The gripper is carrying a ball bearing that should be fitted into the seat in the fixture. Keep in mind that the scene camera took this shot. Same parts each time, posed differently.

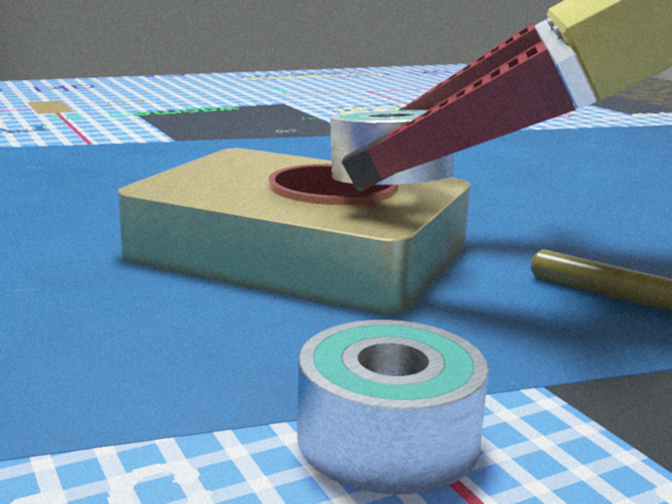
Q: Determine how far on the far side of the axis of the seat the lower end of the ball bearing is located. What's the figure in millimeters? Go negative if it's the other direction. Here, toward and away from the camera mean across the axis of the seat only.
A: -11
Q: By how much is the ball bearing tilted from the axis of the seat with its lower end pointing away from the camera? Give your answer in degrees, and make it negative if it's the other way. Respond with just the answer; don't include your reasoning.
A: -6
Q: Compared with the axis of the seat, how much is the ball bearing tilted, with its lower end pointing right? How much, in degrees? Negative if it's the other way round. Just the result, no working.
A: 4

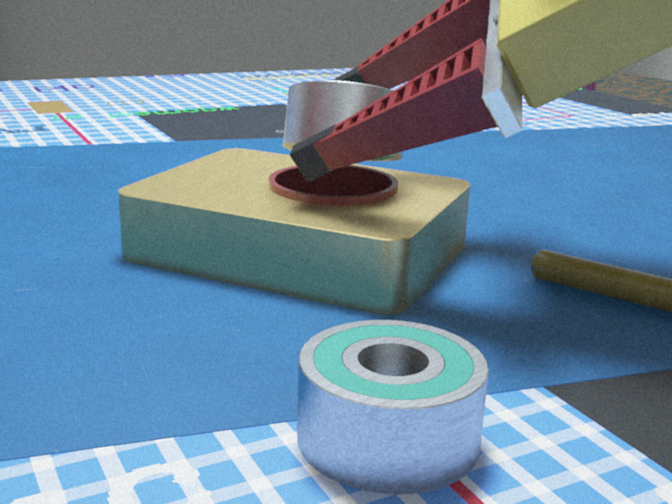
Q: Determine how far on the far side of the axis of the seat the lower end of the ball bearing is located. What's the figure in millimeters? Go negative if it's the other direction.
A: -6
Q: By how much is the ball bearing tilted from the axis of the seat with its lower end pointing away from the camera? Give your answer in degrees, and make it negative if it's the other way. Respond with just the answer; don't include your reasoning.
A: -20
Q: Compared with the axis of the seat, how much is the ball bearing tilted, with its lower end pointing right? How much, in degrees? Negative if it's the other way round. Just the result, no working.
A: -4

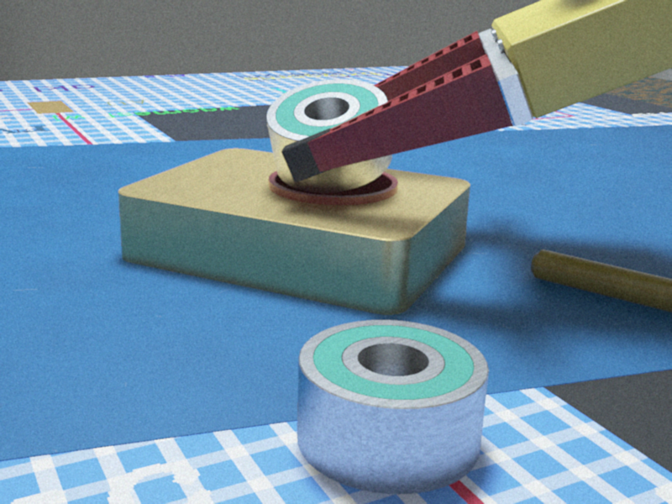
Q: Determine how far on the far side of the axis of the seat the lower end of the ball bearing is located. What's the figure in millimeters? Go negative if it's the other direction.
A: 0
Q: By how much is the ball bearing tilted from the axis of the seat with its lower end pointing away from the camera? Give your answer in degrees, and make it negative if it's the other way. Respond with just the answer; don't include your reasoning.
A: 19
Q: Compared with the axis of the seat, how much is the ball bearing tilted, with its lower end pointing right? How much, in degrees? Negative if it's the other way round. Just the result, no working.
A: 9

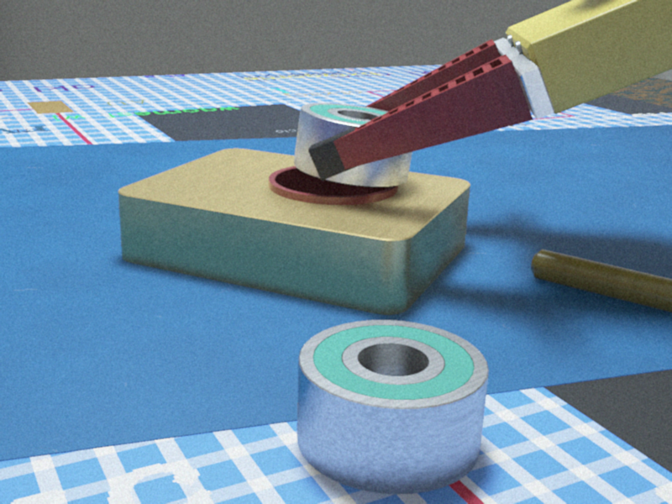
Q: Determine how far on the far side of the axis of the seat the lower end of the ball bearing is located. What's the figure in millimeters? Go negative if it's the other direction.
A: 5
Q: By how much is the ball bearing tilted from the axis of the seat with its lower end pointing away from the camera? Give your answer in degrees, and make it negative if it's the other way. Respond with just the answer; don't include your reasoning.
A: -1
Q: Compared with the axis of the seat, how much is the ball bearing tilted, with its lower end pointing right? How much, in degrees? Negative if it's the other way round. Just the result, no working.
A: -6

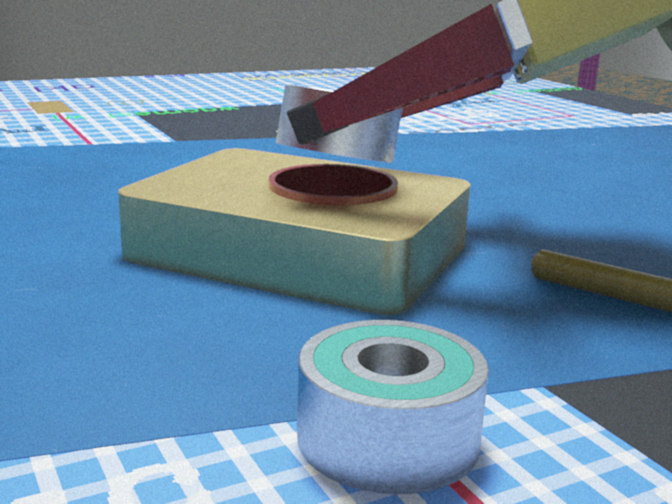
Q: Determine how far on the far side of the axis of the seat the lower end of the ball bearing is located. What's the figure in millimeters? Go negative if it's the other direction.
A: -2
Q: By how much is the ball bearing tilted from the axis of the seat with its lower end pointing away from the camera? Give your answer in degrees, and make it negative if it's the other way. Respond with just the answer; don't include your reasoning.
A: -11
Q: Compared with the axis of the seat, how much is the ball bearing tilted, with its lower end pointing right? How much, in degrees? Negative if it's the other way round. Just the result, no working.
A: -8

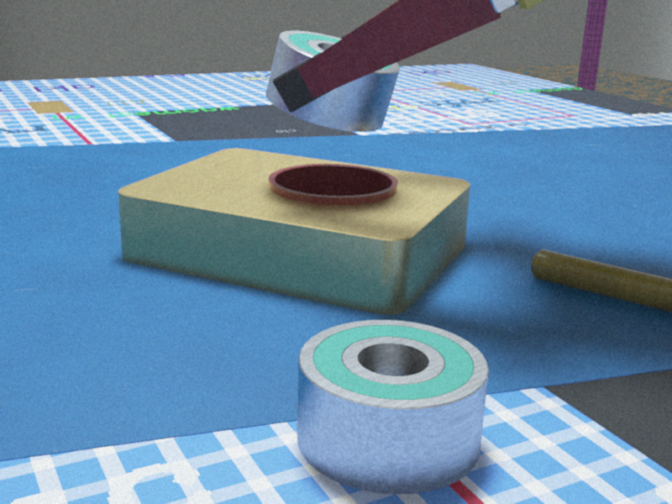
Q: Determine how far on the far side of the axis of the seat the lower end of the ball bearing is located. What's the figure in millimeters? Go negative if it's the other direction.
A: -5
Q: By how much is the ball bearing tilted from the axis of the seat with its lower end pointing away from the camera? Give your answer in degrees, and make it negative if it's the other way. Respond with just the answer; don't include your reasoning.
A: 6
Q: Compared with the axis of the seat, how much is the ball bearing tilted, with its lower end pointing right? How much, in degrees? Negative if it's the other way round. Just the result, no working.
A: -13

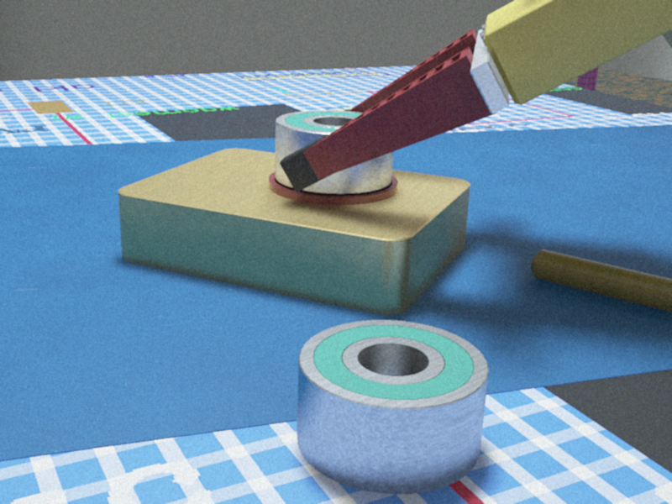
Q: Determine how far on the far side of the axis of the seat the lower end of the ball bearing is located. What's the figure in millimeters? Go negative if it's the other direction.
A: 0
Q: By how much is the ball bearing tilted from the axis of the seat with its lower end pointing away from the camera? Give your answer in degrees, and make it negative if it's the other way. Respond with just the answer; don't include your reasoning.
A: 0
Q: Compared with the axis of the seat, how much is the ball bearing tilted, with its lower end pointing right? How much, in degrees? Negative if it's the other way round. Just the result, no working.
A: 0

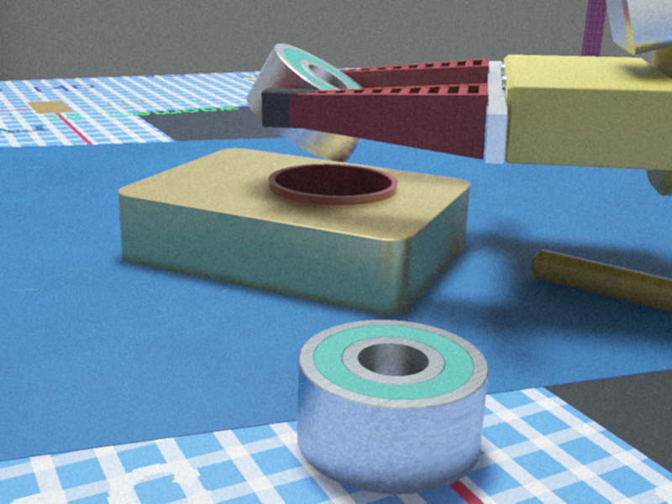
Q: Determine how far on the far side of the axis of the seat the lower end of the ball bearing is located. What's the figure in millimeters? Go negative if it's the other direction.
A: -1
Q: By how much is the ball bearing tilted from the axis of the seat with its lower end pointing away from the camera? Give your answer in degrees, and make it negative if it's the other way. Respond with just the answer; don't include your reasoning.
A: 6
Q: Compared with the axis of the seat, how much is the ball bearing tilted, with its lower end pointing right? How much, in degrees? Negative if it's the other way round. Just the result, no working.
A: -29
